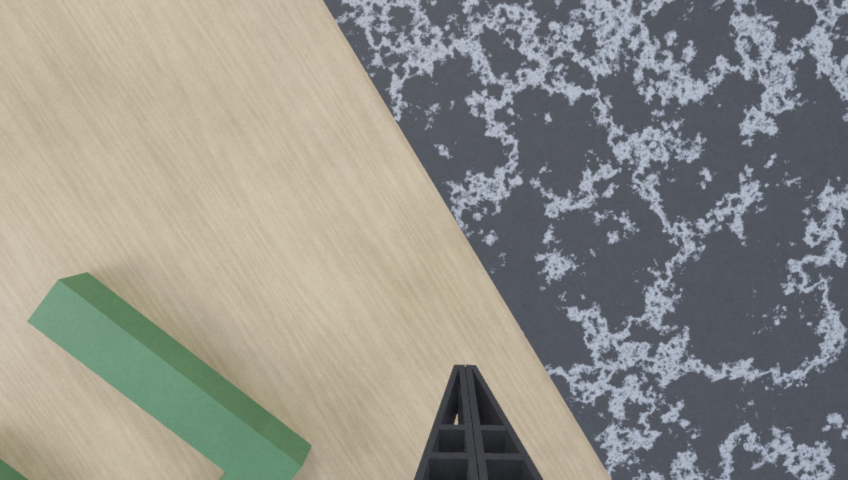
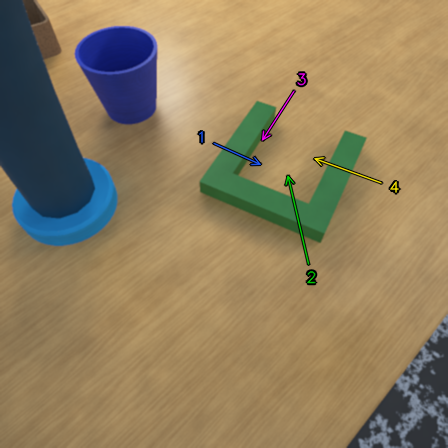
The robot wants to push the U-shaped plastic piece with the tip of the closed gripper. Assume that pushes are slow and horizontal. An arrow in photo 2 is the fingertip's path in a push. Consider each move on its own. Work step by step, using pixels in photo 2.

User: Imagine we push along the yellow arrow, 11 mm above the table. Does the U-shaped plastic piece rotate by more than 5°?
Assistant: Center of mass: (280, 172)
Path: (381, 182) to (315, 158)
Looking along the push, its line passes 30 mm right of the center of mass.
Pushing on the right turns it counterclockwise.
Answer: Yes

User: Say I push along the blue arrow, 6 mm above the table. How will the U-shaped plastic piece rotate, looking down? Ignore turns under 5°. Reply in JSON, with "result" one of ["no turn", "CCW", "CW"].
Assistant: Center of mass: (280, 172)
Path: (213, 143) to (260, 164)
Looking along the push, its line passes 1 mm left of the center of mass.
That leaves almost no lever to turn it.
Answer: {"result": "no turn"}
